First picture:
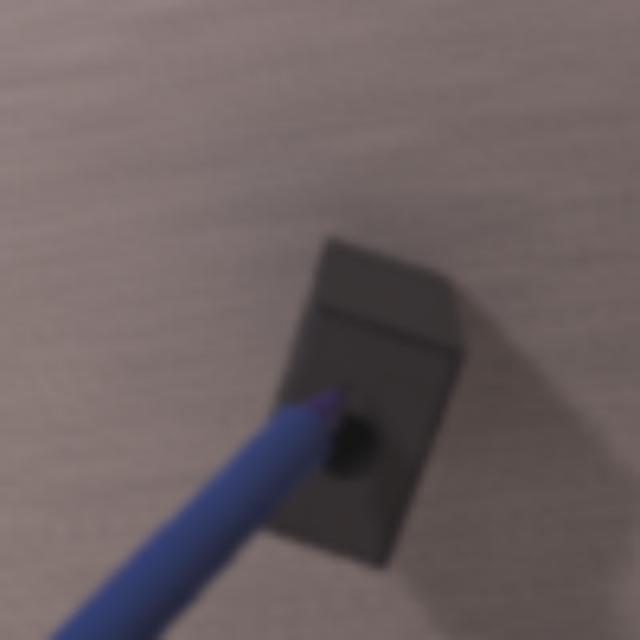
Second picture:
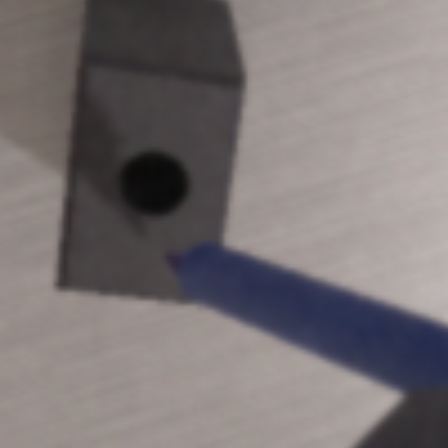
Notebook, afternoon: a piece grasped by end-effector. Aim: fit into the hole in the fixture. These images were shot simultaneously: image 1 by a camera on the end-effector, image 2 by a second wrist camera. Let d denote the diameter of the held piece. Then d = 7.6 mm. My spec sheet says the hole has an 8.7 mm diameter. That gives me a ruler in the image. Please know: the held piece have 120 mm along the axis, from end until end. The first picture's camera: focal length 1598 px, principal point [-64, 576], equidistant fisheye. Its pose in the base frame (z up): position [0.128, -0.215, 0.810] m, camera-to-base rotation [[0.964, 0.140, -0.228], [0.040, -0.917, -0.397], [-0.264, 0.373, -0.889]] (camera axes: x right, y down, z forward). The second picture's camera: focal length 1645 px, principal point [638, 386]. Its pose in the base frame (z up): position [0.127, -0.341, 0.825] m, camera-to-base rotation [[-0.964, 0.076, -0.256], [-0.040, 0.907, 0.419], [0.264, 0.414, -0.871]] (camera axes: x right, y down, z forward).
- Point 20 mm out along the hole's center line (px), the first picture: [341, 499]
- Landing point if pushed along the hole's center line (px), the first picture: [348, 379]
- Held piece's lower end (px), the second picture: [166, 256]
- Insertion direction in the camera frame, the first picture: [0.26, -0.37, 0.89]
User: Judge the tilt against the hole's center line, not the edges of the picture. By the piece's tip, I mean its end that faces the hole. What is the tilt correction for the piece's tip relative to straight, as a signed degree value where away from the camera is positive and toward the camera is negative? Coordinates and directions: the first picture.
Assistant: +10°
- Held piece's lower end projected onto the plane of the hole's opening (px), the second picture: [165, 248]
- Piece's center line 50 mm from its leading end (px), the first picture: [160, 582]
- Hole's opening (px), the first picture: [346, 446]
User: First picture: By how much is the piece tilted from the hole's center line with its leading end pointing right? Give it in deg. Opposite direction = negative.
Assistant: 19
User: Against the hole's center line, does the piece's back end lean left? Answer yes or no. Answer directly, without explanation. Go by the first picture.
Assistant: Yes
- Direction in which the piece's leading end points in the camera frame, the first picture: [0.56, -0.47, 0.68]
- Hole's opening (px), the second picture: [154, 183]
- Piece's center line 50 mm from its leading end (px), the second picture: [329, 321]
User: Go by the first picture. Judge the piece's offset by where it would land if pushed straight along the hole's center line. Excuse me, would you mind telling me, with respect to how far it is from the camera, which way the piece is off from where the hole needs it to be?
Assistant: Too near the camera
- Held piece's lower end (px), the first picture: [348, 385]
